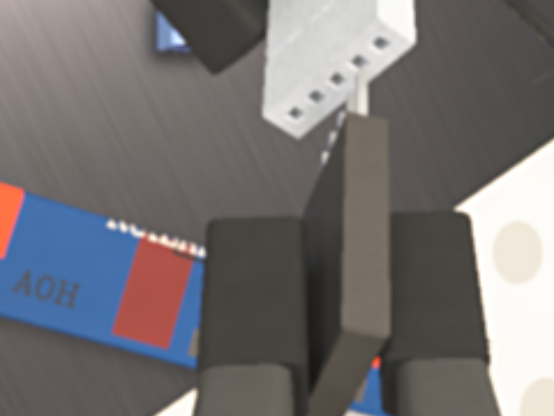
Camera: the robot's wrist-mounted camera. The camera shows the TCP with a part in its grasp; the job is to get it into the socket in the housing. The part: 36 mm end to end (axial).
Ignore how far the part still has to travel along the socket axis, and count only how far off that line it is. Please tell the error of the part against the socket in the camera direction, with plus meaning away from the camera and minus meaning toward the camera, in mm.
+4.9 mm
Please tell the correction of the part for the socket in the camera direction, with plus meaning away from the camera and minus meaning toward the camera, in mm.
-4.9 mm
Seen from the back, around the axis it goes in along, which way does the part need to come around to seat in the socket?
Clockwise
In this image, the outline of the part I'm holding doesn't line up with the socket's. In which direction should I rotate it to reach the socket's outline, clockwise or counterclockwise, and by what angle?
Clockwise, 26°.
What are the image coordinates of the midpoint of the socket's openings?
(337, 80)
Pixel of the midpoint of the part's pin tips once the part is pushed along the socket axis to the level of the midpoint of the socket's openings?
(343, 112)
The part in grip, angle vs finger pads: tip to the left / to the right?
Right
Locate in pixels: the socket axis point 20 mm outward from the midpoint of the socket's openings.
(337, 215)
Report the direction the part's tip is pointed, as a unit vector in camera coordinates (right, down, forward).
[0.02, -0.68, 0.73]
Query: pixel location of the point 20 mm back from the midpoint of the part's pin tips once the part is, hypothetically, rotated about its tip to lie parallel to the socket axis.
(344, 251)
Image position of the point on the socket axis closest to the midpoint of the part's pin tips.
(337, 83)
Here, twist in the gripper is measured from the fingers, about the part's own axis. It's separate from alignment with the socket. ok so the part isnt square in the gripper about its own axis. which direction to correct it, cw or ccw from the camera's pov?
ccw
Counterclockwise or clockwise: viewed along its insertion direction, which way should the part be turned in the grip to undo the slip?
It should be turned counterclockwise in the grip.
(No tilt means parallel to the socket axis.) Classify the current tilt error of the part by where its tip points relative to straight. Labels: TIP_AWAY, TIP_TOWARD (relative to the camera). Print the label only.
TIP_TOWARD
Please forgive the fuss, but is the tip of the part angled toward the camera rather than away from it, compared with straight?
Yes
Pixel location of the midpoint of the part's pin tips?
(343, 115)
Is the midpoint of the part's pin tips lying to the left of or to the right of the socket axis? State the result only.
Right
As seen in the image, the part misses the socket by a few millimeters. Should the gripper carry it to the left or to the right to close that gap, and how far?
To the left, 0.7 mm
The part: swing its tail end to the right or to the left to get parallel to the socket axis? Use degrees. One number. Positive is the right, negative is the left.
1
